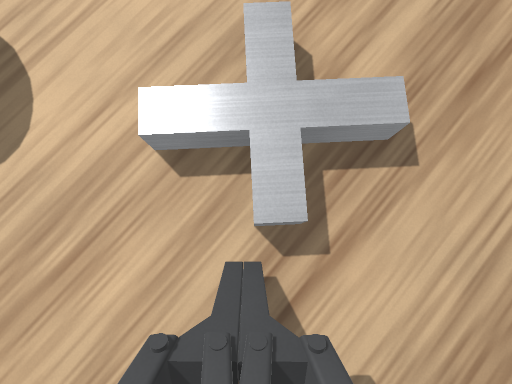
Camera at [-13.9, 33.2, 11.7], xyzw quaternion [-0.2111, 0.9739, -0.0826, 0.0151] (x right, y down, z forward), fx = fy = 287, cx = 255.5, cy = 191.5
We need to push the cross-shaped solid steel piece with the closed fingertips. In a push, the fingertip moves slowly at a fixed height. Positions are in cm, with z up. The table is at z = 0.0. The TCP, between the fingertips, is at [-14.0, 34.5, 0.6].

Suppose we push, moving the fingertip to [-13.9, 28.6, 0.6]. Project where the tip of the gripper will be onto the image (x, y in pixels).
[301, 137]

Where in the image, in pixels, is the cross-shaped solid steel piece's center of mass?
[271, 115]

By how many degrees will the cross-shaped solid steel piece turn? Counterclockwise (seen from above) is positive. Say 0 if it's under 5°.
18

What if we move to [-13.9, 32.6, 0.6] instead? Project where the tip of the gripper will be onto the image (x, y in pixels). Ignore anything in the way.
[262, 225]
